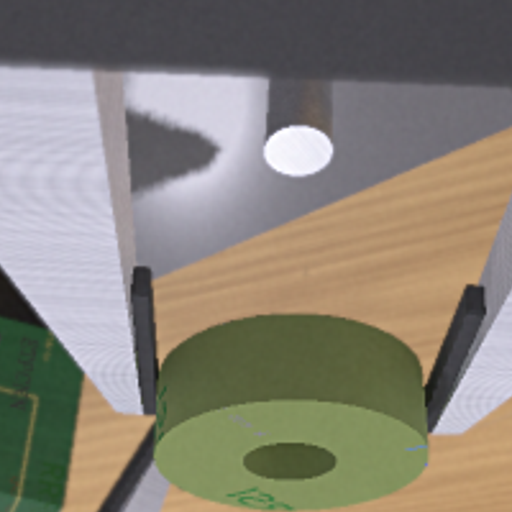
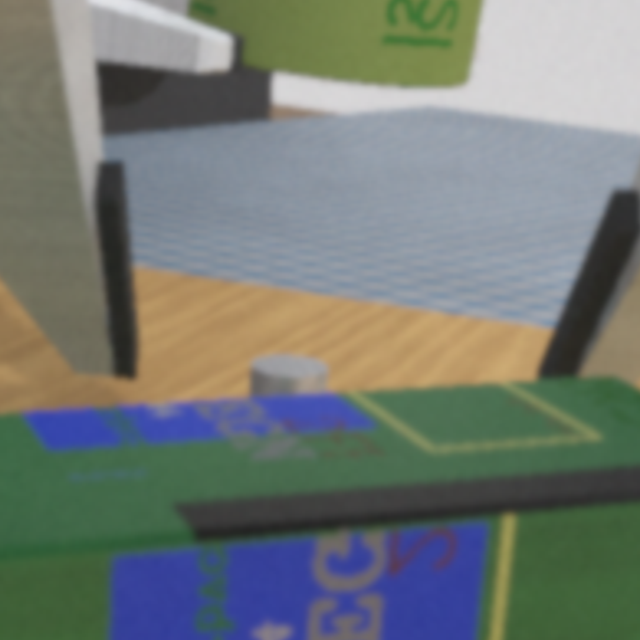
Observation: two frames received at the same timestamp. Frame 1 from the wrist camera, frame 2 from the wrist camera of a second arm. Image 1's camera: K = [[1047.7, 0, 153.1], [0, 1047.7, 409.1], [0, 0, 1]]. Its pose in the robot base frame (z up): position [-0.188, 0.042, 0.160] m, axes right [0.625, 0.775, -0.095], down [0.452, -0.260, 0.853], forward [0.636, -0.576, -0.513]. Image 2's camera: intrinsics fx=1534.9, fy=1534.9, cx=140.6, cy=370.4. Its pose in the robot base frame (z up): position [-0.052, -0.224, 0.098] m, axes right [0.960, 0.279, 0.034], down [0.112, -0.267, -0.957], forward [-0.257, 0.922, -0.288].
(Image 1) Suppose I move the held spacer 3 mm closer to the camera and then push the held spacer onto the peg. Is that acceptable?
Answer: No. Tilt the held spacer's rear end 2.4° left and 4.7° closer to the camera, pivoting on its leading end. Then make that move, and guide it straight on.
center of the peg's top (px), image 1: (298, 151)
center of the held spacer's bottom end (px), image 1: (288, 381)
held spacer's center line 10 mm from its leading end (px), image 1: (289, 445)
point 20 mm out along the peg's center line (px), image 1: (295, 249)
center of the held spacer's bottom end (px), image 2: (324, 62)
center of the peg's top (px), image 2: (289, 365)
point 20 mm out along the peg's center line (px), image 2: (298, 221)
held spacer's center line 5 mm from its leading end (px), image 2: (330, 22)
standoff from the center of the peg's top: 41 mm
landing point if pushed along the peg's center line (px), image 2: (303, 371)
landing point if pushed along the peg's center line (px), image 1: (295, 165)
